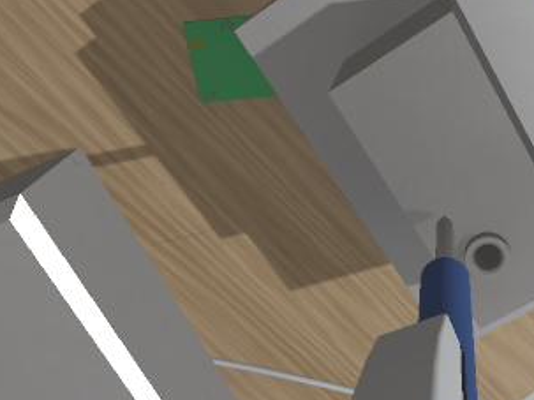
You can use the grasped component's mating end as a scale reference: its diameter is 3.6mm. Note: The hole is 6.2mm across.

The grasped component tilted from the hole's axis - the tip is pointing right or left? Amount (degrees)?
0 deg
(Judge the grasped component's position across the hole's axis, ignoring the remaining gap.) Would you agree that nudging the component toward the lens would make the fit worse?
Yes
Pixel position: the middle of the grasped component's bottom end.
[444, 217]
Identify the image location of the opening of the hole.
[487, 258]
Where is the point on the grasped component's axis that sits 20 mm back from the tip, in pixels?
[444, 253]
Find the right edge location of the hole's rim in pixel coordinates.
[501, 257]
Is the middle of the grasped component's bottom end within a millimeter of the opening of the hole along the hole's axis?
yes
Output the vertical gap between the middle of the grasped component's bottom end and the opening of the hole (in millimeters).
0.2
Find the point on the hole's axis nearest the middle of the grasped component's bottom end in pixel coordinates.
[487, 258]
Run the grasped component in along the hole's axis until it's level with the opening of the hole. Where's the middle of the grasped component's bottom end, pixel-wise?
[444, 216]
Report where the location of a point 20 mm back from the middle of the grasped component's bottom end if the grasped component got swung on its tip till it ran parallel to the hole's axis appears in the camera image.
[444, 253]
